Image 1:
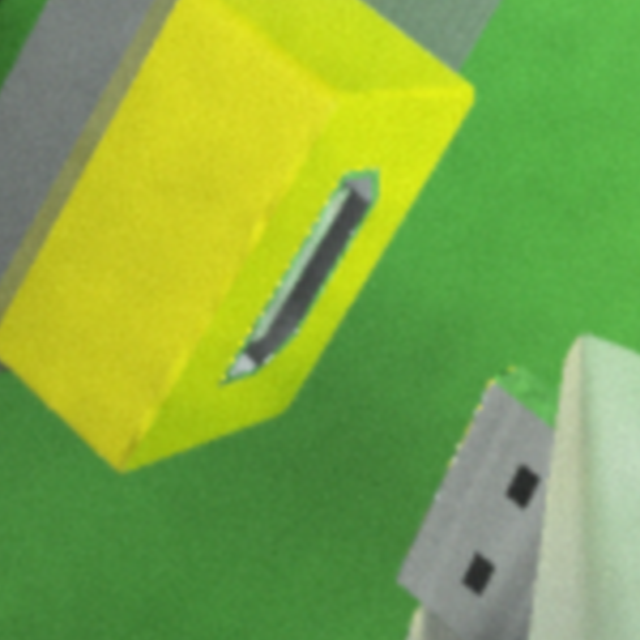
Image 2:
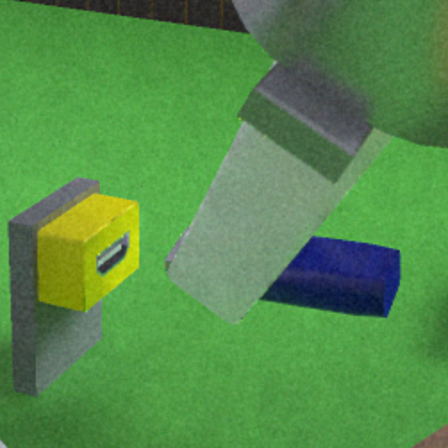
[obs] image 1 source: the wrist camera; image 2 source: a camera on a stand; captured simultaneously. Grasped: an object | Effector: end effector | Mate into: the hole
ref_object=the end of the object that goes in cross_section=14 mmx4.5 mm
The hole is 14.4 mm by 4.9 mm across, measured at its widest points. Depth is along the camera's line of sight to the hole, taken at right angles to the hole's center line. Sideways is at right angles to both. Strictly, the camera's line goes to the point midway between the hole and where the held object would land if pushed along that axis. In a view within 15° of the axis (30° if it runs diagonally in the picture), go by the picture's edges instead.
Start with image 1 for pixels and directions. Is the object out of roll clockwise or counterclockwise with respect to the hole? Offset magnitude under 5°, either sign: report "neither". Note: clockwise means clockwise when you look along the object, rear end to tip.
counterclockwise

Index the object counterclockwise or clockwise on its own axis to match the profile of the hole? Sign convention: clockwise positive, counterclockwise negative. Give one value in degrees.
10

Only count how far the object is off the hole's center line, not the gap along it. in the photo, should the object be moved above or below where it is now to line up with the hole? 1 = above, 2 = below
1

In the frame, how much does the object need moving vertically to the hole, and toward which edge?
2 mm, toward the top edge

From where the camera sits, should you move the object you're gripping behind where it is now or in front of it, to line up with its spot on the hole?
Behind

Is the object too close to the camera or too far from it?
Too close

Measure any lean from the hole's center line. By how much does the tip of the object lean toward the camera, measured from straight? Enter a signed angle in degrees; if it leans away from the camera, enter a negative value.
-3°

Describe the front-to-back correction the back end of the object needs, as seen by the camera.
Leaning away from the camera
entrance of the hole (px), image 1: [308, 273]
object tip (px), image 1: [464, 465]
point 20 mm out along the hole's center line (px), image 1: [561, 489]
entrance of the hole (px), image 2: [113, 255]
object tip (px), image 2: [176, 251]
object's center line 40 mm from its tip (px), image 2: [362, 279]
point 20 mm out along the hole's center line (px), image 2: [195, 273]
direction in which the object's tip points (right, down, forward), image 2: [-0.90, -0.06, 0.44]
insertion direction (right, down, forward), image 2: [-0.87, -0.11, 0.47]
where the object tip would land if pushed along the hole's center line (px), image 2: [112, 237]
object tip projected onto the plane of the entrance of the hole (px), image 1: [262, 290]
